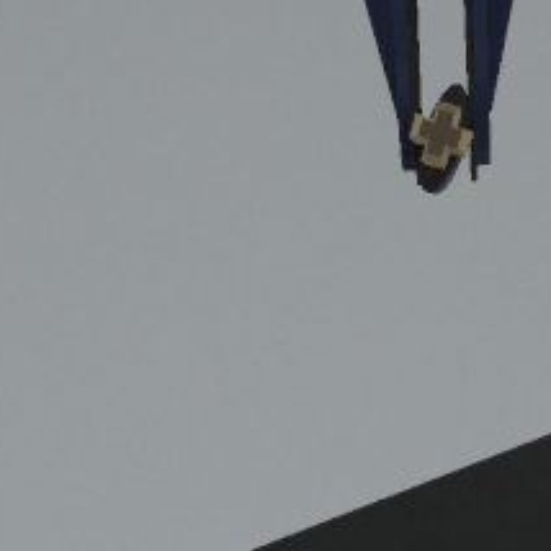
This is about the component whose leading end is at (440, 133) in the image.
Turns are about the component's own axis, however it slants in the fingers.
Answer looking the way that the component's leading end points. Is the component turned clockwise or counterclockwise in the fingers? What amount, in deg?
Counterclockwise, 20.6 deg

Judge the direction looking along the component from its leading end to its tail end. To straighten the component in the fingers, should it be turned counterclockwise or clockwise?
Counterclockwise

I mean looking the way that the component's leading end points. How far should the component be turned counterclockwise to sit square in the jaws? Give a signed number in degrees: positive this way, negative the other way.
-20.6

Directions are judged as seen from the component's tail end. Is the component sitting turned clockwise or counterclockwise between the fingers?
Counterclockwise
